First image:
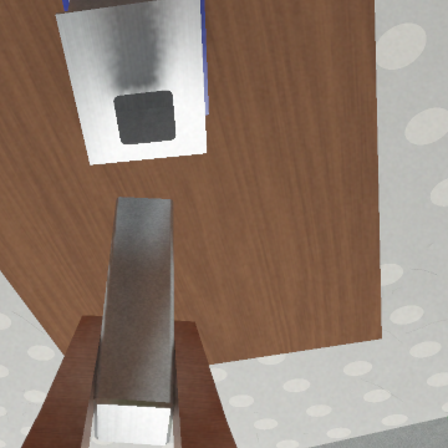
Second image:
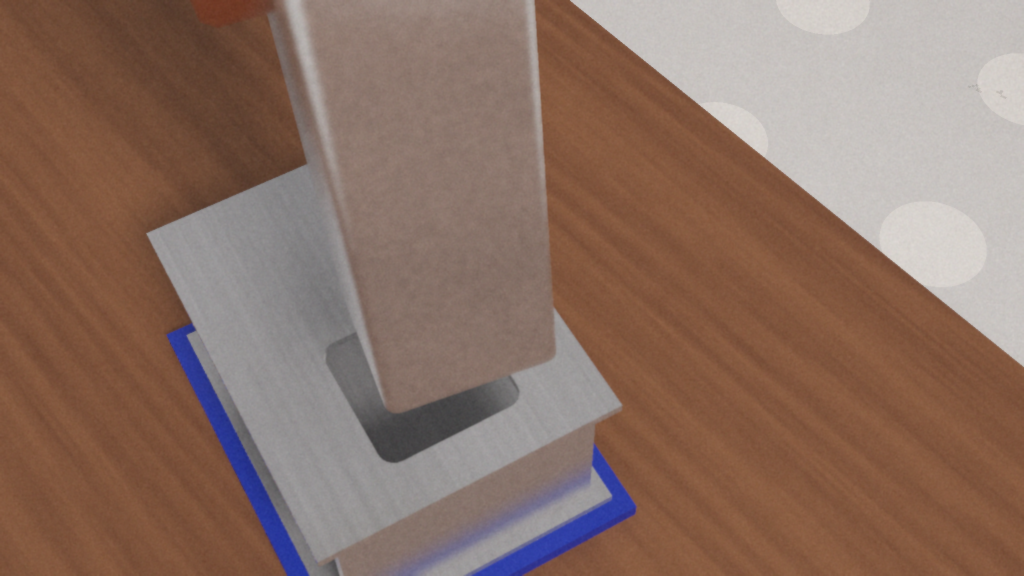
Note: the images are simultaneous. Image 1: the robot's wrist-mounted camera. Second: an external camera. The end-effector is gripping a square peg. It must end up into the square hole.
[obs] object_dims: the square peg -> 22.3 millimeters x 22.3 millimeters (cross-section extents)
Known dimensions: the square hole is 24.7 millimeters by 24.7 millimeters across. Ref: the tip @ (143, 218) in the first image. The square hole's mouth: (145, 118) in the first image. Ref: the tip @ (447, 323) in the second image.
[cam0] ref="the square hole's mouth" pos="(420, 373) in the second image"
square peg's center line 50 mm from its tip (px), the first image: (138, 312)
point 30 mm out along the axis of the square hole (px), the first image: (145, 162)
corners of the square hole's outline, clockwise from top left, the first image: (112, 96), (172, 89), (176, 140), (121, 145)
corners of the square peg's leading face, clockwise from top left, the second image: (350, 290), (493, 243), (548, 358), (396, 411)
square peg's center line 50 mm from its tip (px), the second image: (397, 32)
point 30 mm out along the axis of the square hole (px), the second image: (406, 267)
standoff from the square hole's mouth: 0.042 m
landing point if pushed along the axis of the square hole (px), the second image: (460, 471)
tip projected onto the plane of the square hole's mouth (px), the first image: (144, 154)

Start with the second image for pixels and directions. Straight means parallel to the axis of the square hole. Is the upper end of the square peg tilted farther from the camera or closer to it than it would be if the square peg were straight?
farther

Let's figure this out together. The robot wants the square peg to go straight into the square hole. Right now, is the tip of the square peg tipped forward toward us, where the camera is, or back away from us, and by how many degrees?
Forward toward us, 3 degrees.

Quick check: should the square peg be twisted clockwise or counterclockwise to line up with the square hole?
counterclockwise

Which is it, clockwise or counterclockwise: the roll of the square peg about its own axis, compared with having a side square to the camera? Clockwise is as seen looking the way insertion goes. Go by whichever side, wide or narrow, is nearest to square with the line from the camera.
counterclockwise

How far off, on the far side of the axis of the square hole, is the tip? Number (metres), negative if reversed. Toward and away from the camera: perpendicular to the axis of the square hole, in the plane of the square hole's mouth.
-0.018

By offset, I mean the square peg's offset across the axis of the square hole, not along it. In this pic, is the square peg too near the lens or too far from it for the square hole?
Too near

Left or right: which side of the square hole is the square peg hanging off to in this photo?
right

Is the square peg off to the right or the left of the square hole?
It's off to the right.

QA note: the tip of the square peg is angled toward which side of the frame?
Right

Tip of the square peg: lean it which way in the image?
Left

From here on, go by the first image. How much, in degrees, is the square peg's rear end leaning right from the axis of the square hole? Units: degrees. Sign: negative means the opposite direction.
-1

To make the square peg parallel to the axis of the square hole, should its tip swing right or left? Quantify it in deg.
left, 1 degree

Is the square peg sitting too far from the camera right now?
Yes
